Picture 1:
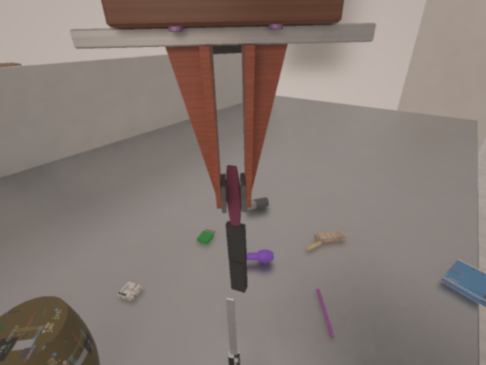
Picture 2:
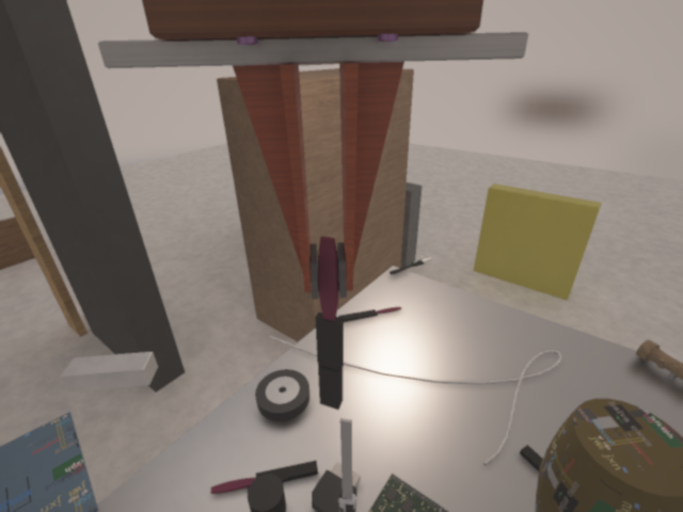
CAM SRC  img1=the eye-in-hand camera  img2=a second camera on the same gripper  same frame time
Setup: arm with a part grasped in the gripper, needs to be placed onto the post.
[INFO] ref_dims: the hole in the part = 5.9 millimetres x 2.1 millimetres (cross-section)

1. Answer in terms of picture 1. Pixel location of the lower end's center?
(239, 287)
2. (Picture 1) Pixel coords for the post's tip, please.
(230, 298)
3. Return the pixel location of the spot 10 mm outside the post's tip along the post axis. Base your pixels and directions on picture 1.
(229, 288)
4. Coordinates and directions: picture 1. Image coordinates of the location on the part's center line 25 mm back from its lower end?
(237, 258)
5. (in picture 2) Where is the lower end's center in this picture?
(331, 402)
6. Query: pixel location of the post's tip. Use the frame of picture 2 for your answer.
(346, 419)
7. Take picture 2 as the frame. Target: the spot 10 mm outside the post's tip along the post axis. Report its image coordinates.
(345, 405)
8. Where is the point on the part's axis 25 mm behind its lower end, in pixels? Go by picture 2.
(330, 363)
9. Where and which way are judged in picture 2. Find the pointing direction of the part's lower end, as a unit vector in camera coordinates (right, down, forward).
[0.00, 0.86, 0.51]
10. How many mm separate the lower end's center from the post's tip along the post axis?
11.1 mm
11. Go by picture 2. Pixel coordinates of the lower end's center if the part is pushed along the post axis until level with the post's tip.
(332, 418)
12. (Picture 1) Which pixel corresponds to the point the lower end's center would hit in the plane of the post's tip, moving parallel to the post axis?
(239, 299)
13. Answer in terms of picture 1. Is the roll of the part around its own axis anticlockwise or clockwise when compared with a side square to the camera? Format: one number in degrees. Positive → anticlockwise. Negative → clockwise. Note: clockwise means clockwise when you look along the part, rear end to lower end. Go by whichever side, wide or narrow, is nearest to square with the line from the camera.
-24.4
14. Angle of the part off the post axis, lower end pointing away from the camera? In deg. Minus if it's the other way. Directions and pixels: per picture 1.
-1.7
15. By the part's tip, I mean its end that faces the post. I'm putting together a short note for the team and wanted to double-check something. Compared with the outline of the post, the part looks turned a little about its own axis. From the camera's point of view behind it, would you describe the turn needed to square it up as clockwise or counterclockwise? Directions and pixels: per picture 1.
Counterclockwise
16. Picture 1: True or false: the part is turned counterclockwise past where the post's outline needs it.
False
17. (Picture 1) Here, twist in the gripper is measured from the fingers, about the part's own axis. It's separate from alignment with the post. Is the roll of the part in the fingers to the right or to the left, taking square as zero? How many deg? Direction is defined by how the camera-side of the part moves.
left, 23.9°
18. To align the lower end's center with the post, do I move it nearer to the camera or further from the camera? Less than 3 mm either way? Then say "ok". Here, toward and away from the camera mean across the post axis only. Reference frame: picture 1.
ok
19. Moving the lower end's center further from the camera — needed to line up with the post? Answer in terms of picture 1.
yes
